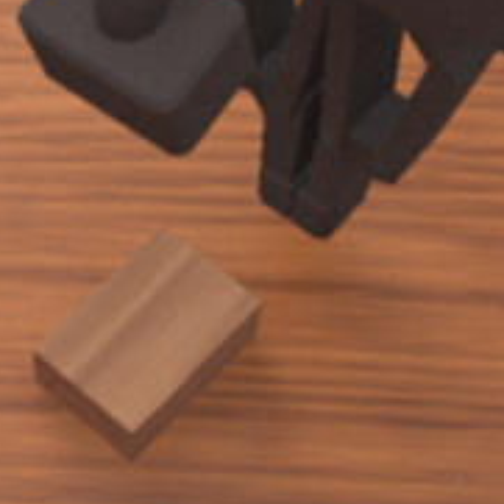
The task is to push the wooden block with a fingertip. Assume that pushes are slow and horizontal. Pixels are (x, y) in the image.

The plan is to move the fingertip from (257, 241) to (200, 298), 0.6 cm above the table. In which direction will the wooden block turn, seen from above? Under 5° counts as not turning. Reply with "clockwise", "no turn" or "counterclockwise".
no turn
